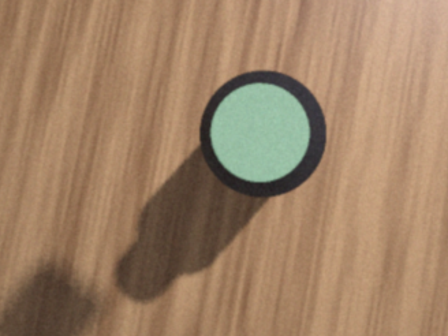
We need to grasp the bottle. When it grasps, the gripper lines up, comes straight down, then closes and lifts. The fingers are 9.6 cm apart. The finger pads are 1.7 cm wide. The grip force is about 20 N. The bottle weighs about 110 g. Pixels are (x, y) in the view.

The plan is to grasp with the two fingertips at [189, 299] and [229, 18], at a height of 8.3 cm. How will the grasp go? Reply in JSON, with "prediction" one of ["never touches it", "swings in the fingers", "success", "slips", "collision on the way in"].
{"prediction": "slips"}
